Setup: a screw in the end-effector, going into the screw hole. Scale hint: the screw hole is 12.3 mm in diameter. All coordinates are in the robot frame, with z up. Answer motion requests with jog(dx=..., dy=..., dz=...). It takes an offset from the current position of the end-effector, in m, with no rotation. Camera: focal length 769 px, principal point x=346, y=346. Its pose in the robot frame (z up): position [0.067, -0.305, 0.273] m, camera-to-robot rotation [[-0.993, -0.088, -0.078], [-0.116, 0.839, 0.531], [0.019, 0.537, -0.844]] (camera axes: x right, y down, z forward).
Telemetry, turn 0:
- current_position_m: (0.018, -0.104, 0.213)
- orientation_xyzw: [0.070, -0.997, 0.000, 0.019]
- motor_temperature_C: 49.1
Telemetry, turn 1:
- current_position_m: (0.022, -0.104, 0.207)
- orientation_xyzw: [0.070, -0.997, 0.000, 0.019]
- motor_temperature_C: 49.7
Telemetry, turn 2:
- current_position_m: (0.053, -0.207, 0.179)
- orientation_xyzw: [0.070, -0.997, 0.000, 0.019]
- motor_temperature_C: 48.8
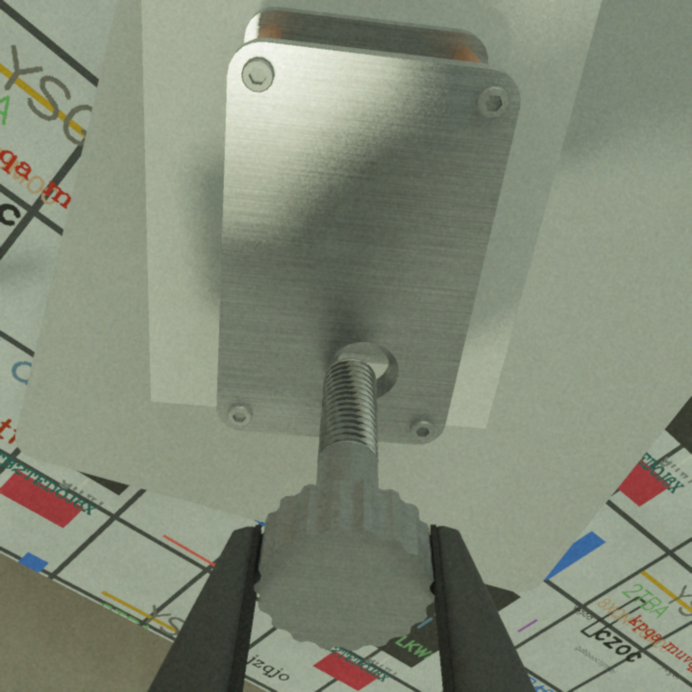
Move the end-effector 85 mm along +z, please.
jog(dx=0.000, dy=0.000, dz=0.085)

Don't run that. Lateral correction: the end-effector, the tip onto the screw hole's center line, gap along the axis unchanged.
jog(dx=-0.003, dy=-0.001, dz=0.000)

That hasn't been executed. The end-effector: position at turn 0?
(0.018, -0.104, 0.213)
